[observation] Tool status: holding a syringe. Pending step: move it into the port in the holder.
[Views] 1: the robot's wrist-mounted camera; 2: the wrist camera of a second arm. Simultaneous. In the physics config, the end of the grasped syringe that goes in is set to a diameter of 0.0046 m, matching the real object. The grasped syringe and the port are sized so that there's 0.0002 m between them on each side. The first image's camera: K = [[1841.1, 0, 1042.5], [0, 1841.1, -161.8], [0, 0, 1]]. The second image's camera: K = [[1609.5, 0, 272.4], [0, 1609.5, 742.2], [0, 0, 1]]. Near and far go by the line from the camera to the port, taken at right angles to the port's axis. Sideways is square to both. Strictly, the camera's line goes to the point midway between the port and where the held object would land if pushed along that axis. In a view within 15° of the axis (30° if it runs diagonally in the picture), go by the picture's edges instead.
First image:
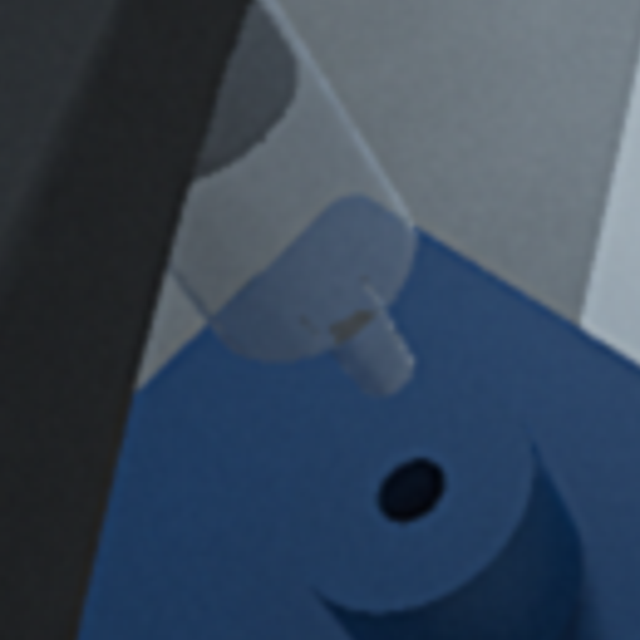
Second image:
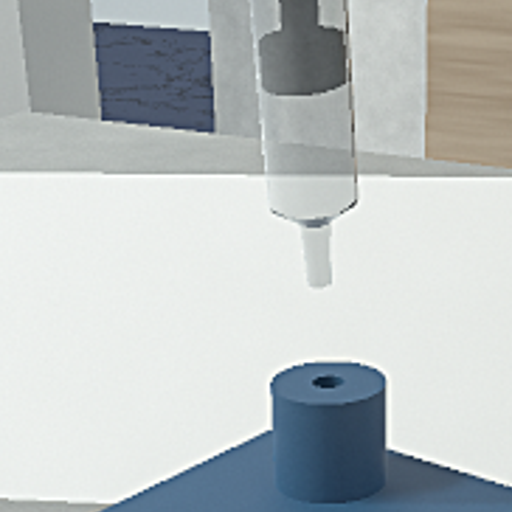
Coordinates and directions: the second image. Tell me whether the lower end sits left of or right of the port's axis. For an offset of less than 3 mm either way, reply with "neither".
neither

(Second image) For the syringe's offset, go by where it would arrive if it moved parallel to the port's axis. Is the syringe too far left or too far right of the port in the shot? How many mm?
Left, 1 mm

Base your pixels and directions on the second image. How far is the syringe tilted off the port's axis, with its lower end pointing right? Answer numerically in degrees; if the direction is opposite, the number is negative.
+2.8

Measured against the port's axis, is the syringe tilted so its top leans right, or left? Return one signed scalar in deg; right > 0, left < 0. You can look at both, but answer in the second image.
-2.8

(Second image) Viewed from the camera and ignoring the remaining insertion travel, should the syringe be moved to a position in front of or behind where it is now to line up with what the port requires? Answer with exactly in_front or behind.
in_front

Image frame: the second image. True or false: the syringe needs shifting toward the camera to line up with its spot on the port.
True

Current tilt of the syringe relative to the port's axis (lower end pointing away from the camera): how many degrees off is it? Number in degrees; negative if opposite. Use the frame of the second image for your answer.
+4.6

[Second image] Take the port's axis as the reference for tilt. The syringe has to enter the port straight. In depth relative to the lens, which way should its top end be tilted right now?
Away from the lens
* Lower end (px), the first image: (386, 373)
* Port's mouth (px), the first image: (411, 490)
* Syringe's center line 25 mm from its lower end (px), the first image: (231, 154)
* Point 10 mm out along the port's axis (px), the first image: (370, 426)
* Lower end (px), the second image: (319, 283)
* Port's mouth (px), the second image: (328, 381)
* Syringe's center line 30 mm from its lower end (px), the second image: (304, 80)
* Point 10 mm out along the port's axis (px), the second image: (327, 319)
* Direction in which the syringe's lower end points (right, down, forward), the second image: [0.09, 0.78, 0.62]
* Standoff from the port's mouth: 15 mm
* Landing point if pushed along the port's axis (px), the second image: (321, 376)
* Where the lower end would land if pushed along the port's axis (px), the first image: (446, 472)
